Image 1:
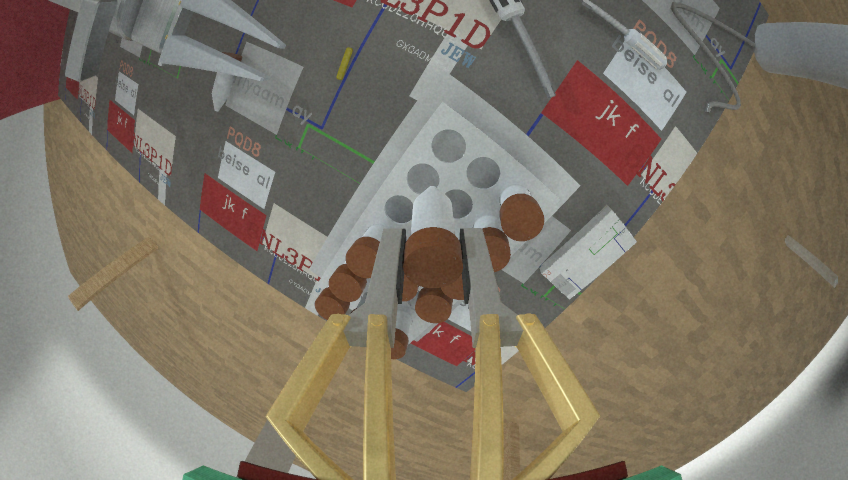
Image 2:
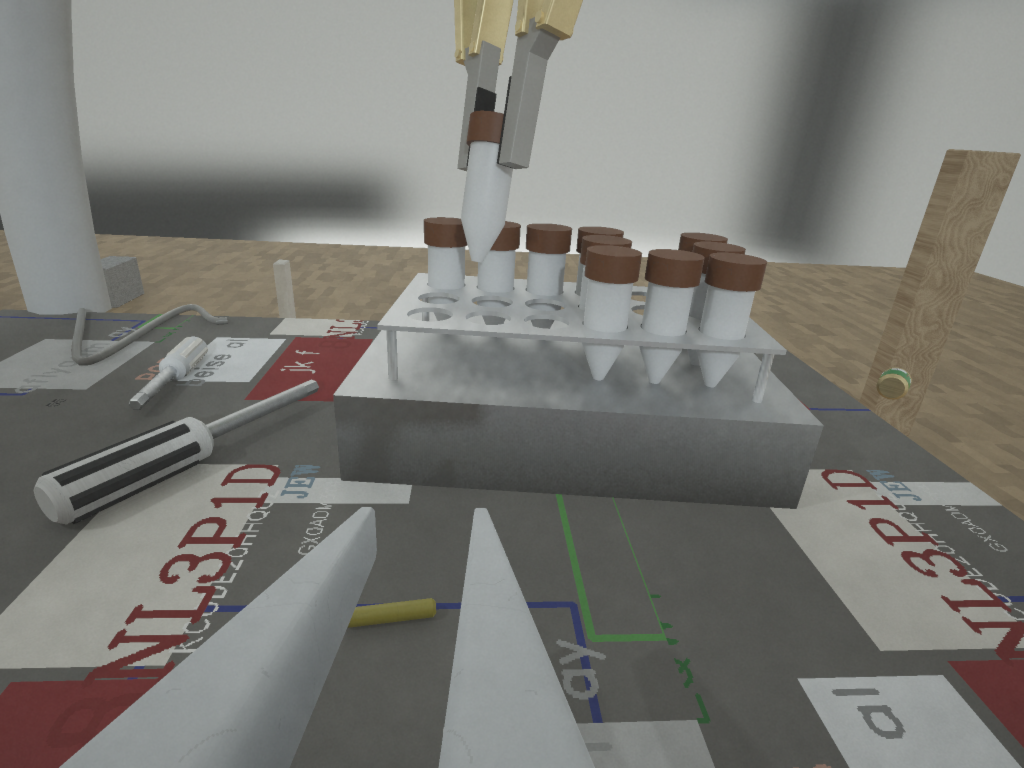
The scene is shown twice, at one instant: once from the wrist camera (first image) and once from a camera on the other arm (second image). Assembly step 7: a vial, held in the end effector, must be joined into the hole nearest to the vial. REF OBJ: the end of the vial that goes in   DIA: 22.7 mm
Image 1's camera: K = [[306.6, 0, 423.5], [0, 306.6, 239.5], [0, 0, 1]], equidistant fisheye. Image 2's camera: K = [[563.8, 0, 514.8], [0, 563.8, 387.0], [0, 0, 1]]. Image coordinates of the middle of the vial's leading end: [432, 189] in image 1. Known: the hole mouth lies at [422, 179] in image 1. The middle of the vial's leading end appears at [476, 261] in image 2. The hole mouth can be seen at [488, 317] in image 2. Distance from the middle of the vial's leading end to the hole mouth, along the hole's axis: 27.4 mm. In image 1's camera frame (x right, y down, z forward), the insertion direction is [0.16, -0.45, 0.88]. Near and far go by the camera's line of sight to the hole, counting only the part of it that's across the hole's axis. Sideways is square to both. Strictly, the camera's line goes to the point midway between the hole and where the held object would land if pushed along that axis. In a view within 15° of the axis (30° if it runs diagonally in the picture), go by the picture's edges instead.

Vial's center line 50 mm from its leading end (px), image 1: [432, 240]
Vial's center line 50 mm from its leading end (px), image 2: [491, 161]
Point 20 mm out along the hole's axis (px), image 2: [489, 280]
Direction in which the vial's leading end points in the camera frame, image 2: [-0.16, 0.97, 0.18]
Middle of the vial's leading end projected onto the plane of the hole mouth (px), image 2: [475, 312]
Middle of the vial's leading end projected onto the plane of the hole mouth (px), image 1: [437, 178]
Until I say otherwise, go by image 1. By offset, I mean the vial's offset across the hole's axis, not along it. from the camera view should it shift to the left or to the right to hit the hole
to the left
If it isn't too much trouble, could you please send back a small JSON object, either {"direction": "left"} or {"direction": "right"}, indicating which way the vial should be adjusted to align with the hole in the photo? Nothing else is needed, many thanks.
{"direction": "left"}
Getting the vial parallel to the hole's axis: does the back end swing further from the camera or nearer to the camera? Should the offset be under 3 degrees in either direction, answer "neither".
Nearer
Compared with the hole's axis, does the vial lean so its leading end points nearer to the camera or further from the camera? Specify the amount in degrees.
Nearer, 8 degrees
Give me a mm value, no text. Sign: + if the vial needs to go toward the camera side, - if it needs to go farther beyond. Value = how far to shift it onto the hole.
-6
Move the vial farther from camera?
Yes
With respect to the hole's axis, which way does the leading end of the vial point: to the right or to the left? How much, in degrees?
Left, 13 degrees
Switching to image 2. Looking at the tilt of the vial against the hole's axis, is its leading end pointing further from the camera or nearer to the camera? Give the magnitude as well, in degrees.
Nearer, 14 degrees
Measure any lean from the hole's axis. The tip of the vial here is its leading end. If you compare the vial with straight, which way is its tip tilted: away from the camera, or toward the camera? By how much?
Toward the camera, 14 degrees
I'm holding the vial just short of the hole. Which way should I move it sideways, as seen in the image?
Right.
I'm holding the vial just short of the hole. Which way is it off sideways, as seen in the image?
Left.
